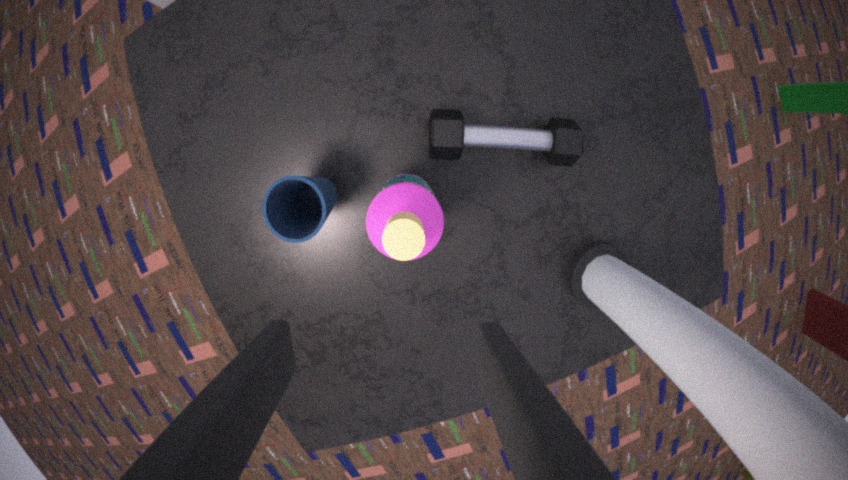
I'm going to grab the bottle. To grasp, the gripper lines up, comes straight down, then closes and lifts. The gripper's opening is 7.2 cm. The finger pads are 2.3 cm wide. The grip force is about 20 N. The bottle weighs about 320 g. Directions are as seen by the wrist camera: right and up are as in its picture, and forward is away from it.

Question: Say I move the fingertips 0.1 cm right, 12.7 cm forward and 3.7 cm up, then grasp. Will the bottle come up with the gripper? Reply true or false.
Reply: true

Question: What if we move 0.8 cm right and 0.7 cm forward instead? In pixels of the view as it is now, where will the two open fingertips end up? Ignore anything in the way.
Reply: [317, 343] and [494, 343]

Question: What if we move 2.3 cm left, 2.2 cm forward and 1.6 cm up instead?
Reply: [260, 296] and [417, 300]
